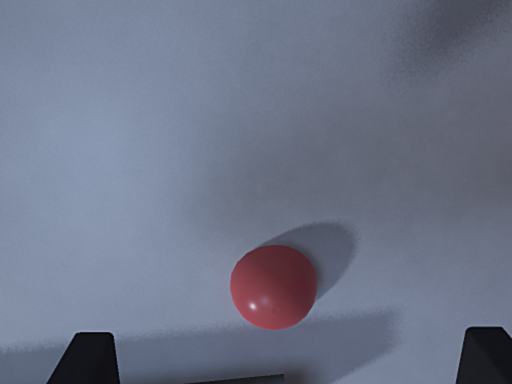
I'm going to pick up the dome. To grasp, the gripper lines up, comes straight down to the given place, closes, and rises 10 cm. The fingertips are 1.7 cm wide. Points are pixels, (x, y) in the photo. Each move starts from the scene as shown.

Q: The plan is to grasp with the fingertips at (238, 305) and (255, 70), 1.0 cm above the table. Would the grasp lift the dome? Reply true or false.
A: false

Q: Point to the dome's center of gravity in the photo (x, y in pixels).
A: (274, 293)

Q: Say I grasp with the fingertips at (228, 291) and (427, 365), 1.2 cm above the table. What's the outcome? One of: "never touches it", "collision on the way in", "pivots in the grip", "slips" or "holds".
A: slips
